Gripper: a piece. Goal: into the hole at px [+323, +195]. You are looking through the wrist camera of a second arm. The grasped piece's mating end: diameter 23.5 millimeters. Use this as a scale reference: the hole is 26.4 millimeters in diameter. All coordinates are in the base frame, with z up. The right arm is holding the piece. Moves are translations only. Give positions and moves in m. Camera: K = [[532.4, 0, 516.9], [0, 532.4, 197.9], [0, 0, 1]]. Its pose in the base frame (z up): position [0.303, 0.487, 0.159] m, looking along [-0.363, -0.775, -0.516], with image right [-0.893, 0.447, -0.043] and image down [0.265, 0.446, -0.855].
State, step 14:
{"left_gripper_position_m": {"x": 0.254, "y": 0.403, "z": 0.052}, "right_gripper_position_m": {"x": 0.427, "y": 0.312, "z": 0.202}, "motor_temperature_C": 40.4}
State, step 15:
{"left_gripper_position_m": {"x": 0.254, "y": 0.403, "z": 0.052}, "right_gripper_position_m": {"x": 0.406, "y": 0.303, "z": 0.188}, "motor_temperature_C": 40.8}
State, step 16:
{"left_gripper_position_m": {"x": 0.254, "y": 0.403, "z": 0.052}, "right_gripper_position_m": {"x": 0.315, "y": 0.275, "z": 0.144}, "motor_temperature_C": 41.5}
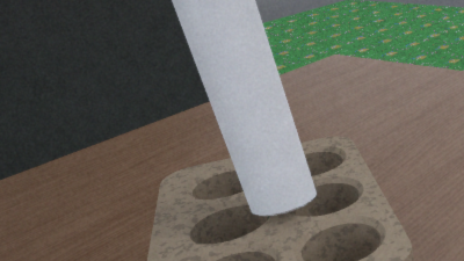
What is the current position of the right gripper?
{"x": 0.315, "y": 0.275, "z": 0.144}
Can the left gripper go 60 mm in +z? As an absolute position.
{"x": 0.254, "y": 0.403, "z": 0.112}
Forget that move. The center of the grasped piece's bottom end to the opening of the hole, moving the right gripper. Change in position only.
{"x": -0.014, "y": -0.003, "z": -0.002}
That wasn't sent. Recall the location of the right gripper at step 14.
{"x": 0.427, "y": 0.312, "z": 0.202}
